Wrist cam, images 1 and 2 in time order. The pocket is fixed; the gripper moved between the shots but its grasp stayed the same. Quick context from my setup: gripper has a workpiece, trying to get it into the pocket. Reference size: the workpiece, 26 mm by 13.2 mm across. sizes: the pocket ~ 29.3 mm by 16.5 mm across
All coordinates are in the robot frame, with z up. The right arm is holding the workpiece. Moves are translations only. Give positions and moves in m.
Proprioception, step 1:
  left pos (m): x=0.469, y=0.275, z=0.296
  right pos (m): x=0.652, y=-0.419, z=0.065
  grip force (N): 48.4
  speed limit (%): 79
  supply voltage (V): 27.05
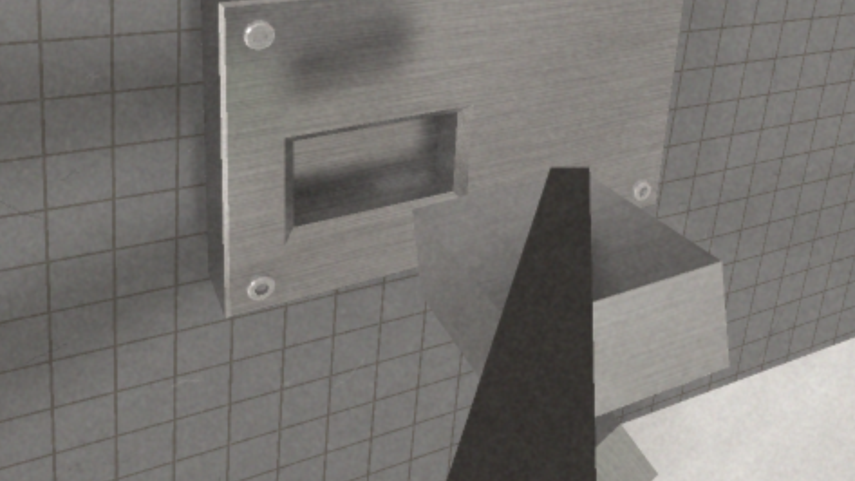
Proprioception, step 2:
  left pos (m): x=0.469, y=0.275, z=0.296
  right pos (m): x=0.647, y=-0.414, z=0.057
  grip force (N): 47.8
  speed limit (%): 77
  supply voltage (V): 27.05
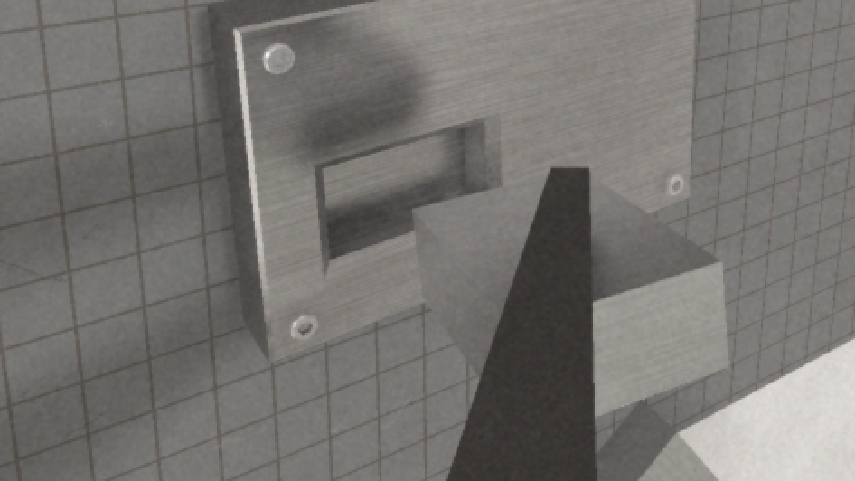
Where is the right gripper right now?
x=0.647, y=-0.414, z=0.057
